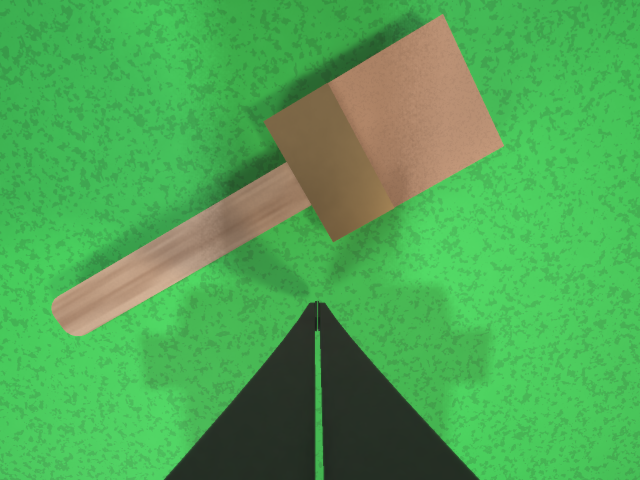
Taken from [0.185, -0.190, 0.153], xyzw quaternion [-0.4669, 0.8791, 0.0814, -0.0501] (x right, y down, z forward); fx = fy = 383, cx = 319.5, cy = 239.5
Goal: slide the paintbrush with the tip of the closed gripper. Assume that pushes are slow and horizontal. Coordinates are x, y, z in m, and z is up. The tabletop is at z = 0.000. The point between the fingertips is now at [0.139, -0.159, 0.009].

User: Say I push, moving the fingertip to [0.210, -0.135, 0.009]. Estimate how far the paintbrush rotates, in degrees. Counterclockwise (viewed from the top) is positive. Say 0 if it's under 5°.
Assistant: -22

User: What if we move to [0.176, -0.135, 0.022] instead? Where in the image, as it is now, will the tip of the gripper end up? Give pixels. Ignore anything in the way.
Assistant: [202, 276]

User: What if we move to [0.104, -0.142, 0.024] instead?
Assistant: [332, 418]
